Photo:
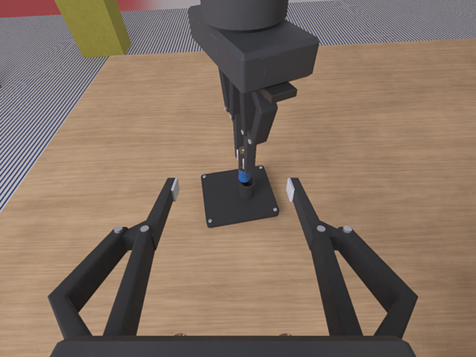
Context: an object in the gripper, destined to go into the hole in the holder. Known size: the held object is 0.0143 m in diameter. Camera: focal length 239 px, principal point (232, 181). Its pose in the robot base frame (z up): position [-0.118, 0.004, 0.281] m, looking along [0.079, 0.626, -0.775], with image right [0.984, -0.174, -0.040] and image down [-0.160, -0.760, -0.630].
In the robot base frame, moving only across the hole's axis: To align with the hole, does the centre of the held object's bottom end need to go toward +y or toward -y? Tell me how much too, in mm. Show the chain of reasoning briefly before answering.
Move to the right ≈ 4.0 mm, along [0.98, -0.21, 0.00]
Move further from the camera ≈ 1.9 mm, along [0.21, 0.98, 0.00]
y: 4.0 × -0.21 + 1.9 × 0.98 = 1.0 mm
Answer: 1.0 mm +y
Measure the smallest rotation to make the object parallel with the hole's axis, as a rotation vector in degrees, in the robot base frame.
[0, 0, 0]
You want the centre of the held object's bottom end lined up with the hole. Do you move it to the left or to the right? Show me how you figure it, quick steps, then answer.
Tip at (244, 178), hole at (247, 181)
Gap along the axis ≈ 9.3 mm
Pushed straight in, it lands at (244, 182)
Its miss has a component of 3.1 px to the left
Scale that way ≈ 0.76 px/mm
Offset = 3.1 / 0.76 = 4.1 mm
Answer: right
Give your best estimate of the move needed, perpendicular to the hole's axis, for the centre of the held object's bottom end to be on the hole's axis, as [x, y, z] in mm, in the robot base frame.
[4.3, 1.0, 0.0]
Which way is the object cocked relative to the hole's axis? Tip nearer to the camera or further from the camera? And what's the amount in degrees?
Hard to tell from this view: probably between 6° nearer and 26° further. I'd look again from closer, or from another side.
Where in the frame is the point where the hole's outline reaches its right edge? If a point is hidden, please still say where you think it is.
(253, 181)
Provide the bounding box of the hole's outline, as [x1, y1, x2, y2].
[241, 177, 253, 186]
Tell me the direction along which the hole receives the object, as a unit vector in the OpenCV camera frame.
[0.04, 0.63, 0.78]
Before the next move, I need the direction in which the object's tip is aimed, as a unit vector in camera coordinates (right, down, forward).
[0.04, 0.63, 0.78]
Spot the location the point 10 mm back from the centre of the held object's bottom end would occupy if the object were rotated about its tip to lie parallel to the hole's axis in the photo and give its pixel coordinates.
(244, 173)
